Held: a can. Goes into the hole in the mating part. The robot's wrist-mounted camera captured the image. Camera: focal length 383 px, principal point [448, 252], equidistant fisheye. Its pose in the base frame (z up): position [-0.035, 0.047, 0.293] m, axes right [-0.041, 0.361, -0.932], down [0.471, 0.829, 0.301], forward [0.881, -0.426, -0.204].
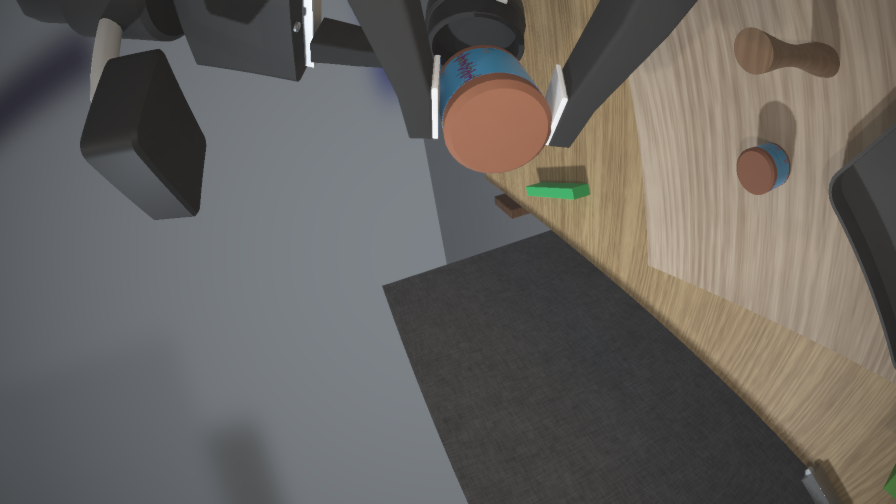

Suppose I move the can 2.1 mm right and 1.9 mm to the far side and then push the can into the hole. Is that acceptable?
No. That move goes the wrong way. Swing the can's tail end 9 degrees left and 26 degrees to the far side, pivoting on its leading end. Move the can 2.1 mm left and 1.9 mm to the far side. Then slide it straight in.
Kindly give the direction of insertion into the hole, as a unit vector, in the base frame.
[-0.24, -0.89, -0.38]
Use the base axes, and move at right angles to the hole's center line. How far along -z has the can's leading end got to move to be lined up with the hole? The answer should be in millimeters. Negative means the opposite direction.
-1.6
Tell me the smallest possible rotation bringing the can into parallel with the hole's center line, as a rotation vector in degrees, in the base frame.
[7, 9, -25]
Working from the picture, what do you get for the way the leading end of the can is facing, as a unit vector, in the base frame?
[0.22, -0.94, -0.27]
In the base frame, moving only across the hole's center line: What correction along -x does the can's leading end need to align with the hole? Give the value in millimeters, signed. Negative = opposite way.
-2.0
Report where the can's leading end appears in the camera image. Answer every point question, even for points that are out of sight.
[481, 85]
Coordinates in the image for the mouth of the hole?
[475, 48]
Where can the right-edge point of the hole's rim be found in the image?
[518, 49]
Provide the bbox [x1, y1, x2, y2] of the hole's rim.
[432, 16, 519, 75]
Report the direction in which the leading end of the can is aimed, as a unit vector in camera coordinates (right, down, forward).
[-0.10, -0.75, 0.65]
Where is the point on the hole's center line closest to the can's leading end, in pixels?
[475, 88]
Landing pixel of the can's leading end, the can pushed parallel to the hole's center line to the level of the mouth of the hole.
[480, 45]
